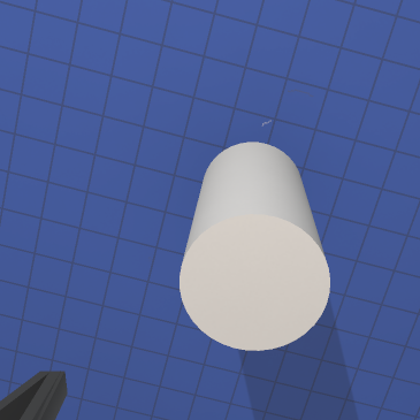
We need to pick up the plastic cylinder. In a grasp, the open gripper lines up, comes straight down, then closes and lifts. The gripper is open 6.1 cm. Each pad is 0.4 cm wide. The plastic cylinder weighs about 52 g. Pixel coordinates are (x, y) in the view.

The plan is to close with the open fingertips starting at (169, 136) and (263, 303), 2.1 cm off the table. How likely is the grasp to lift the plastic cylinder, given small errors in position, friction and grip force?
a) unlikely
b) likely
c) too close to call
c
